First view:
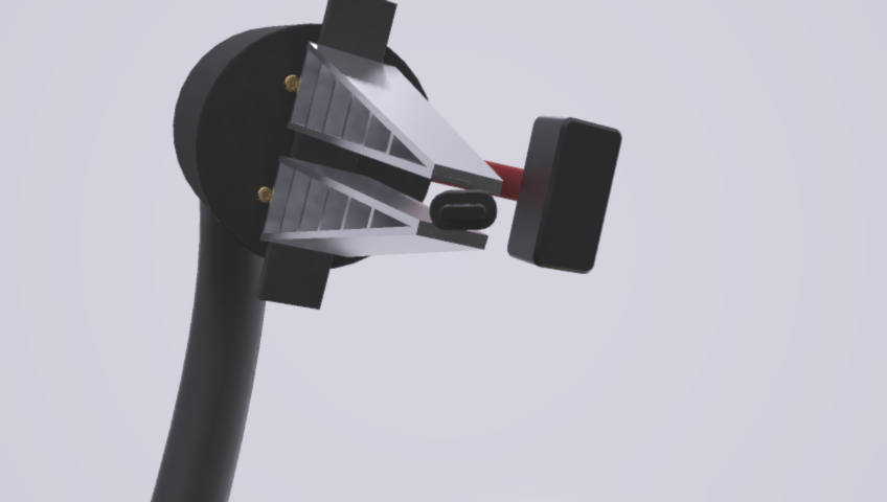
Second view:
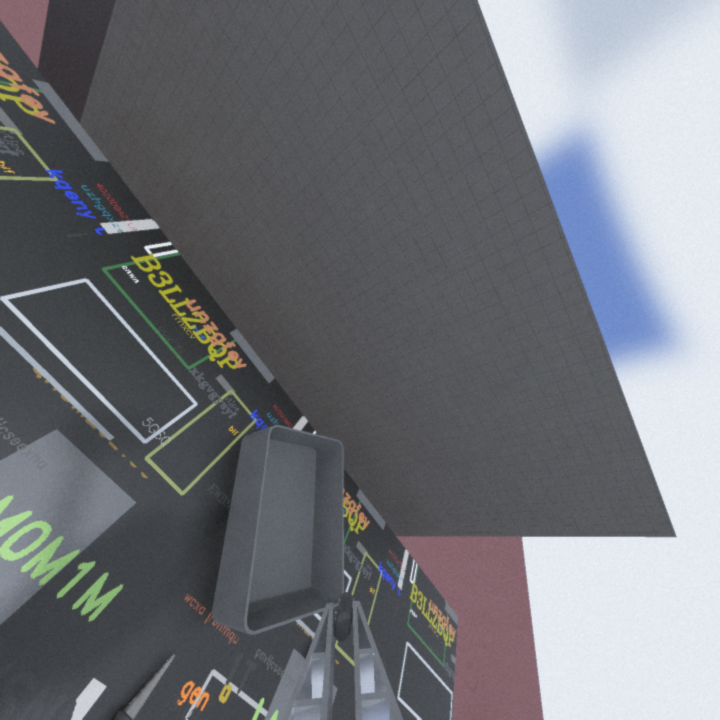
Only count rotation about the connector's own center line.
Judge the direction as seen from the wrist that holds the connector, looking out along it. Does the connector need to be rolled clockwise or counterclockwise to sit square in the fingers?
Counterclockwise
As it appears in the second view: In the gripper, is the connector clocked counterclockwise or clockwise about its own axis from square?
Clockwise
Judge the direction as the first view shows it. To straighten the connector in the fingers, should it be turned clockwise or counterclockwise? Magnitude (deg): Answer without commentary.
Clockwise, 16°
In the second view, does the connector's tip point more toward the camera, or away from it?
Away
